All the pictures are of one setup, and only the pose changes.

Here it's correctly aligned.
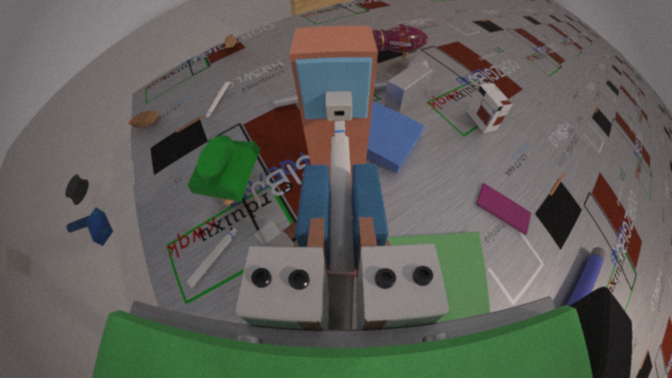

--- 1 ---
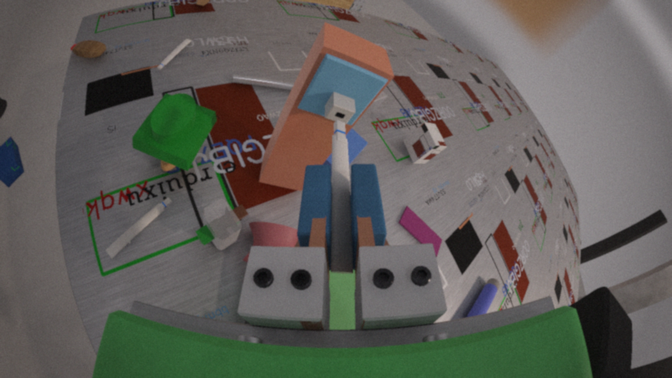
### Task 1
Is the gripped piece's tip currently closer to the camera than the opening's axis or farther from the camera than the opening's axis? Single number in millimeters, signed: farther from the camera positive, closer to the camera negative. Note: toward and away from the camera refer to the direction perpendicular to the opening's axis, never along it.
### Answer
-6

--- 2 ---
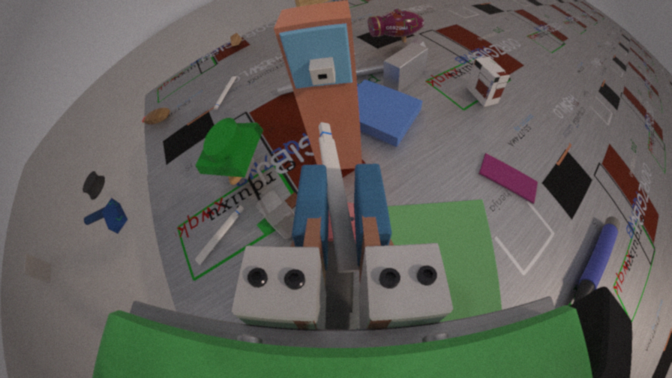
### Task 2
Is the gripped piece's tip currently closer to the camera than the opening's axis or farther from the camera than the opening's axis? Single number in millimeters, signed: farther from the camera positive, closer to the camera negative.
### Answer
6
